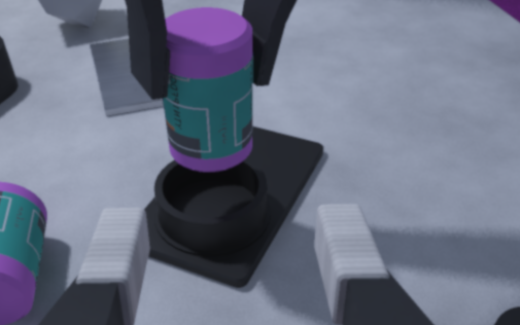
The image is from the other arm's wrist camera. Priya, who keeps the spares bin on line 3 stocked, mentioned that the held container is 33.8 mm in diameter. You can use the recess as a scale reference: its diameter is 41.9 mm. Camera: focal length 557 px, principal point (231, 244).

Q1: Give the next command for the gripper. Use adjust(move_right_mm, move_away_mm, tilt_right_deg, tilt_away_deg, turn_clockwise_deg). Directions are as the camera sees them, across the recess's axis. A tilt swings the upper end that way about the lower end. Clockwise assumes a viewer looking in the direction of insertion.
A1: adjust(-1.2, -0.6, 0, 0, 0)
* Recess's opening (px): (210, 184)
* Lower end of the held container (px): (211, 148)
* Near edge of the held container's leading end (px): (212, 171)
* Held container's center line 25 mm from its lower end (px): (207, 94)
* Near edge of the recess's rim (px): (212, 217)
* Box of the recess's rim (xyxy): [162, 154, 258, 217]
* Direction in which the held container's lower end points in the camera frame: [0.03, 0.69, 0.72]

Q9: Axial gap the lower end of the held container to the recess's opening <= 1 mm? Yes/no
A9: No
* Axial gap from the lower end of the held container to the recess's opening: 18.3 mm
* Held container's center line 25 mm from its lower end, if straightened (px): (207, 94)
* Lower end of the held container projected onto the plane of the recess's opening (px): (213, 183)
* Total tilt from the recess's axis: 0°
